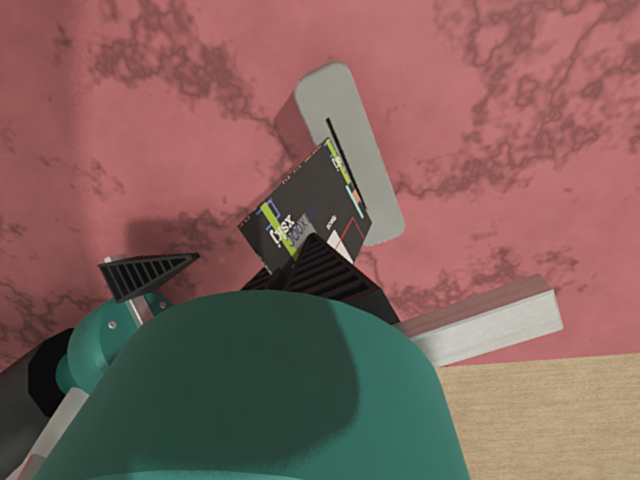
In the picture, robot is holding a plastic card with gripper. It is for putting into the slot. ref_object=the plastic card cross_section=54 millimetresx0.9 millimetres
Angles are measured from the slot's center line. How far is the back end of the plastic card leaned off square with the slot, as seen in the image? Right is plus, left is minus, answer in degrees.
-19°

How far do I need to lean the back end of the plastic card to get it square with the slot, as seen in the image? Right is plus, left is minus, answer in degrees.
19°

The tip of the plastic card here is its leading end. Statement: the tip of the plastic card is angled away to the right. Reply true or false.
true

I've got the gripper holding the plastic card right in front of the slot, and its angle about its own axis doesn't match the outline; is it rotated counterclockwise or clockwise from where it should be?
It's rotated 5° counterclockwise from where it should be.

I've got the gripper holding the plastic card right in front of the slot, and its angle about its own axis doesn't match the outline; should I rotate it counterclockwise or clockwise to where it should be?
Rotate it 5° clockwise.

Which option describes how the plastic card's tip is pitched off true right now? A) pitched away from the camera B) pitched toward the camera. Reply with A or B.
B

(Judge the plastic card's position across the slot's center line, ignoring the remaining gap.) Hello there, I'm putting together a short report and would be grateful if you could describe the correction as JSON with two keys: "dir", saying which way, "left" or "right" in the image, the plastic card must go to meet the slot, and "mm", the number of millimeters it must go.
{"dir": "left", "mm": 1.2}

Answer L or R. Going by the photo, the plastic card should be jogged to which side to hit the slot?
L

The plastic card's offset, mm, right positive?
1.2 mm

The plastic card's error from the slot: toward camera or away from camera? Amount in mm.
Away from camera, 7.3 mm.
